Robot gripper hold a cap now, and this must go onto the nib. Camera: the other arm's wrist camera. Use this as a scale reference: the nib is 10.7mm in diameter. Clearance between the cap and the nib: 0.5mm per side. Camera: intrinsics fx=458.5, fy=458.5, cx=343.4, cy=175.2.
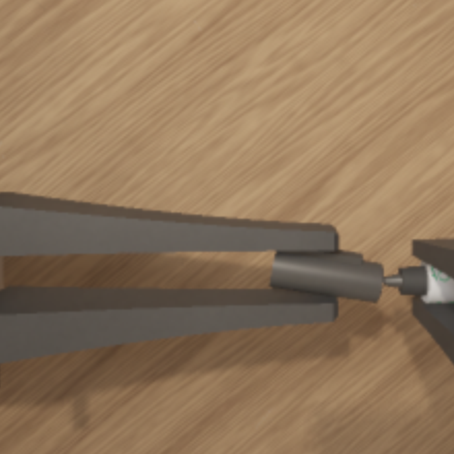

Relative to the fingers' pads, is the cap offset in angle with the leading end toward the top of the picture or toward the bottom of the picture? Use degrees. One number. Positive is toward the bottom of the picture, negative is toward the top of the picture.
10

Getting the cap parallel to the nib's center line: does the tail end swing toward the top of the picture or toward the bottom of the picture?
Down

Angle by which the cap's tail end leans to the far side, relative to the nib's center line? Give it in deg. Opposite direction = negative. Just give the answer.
-3

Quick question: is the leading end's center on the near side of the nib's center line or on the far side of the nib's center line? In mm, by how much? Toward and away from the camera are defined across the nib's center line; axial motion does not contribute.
Unclear from this view: probably between 7.0 mm to the near side and 9.0 mm to the far side. A closer look or another angle would help.
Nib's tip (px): [384, 281]
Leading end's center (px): [378, 283]
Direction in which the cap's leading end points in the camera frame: [0.98, 0.18, 0.11]
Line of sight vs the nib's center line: 79°
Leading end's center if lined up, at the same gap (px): [378, 281]
